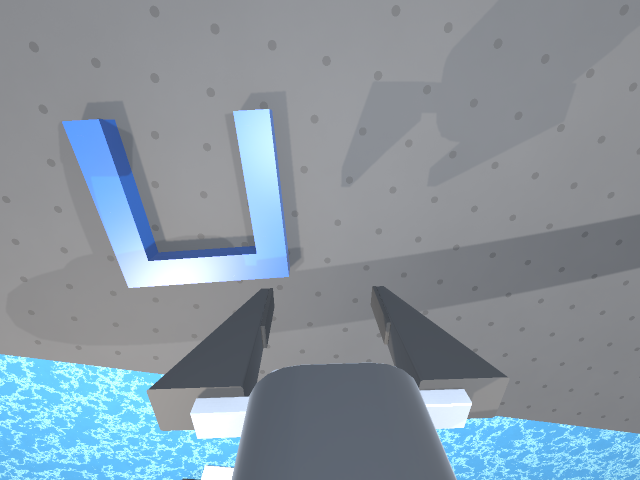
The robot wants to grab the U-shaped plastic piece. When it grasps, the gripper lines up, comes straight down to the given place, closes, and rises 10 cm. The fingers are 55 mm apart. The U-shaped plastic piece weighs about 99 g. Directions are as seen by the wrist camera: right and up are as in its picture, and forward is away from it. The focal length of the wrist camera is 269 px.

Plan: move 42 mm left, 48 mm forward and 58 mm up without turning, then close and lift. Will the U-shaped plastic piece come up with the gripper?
Yes

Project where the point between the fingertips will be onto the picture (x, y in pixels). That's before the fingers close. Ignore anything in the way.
[265, 204]

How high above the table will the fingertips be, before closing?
6 mm
